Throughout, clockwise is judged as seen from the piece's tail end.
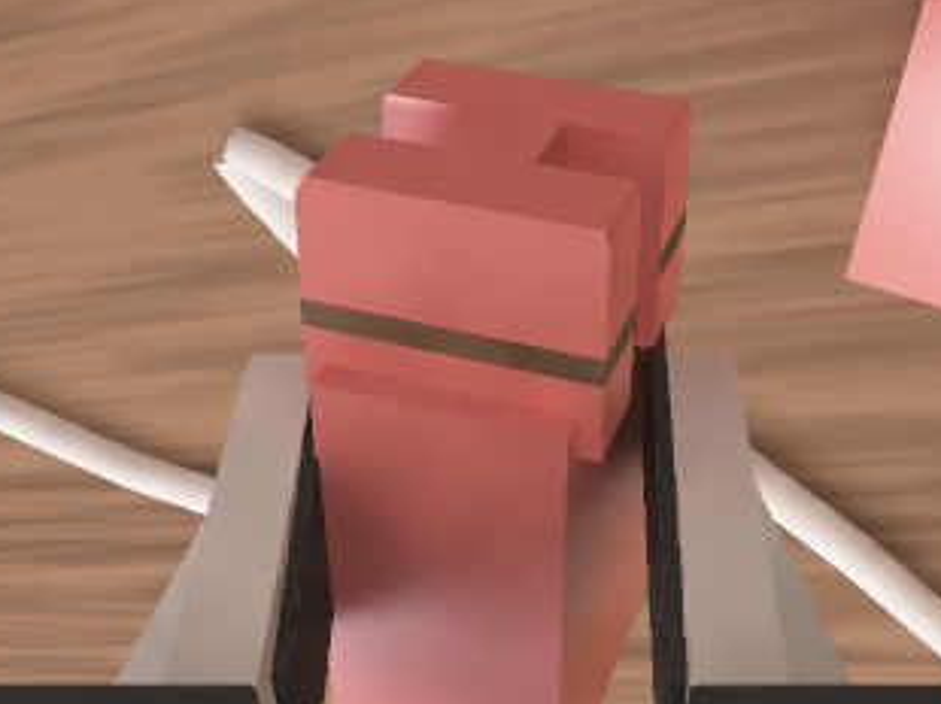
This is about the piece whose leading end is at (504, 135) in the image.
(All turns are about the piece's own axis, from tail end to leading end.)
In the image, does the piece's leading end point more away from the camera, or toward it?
Toward
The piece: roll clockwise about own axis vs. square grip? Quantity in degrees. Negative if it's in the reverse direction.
-18
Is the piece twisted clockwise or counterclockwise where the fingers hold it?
Counterclockwise
